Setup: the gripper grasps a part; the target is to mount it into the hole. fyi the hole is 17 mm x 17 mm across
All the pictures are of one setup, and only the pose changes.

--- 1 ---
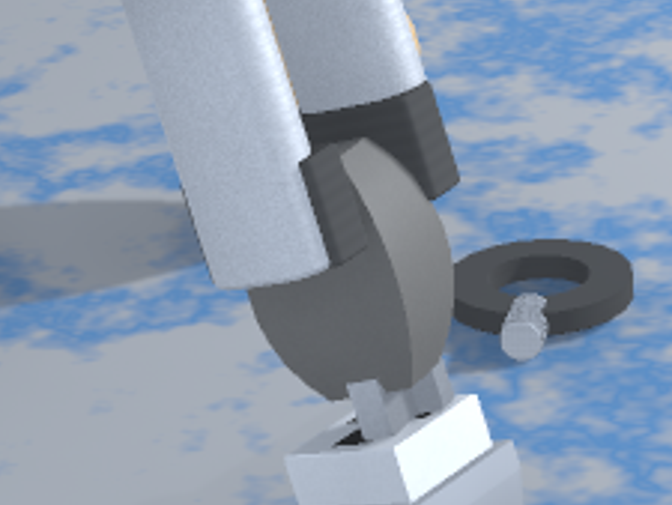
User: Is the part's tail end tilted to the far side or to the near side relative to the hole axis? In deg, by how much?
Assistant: 0°
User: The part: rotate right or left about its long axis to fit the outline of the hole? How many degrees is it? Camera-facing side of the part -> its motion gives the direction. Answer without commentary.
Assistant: left, 12°
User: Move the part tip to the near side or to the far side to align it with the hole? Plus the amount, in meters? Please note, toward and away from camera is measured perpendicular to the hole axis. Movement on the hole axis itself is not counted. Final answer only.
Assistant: far side, 0.002 m
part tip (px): (397, 422)
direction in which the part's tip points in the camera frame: [0.32, 0.92, 0.21]

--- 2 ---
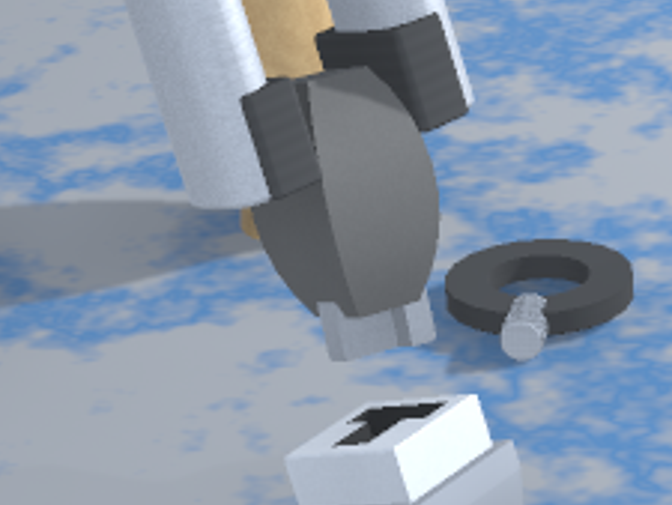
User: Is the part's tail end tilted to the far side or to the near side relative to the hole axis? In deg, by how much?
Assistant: far side, 6°
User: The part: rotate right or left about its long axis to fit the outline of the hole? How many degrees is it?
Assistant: right, 22°
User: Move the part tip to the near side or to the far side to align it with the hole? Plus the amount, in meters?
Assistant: near side, 0.009 m
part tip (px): (376, 350)
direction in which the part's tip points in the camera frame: [0.23, 0.97, 0.12]
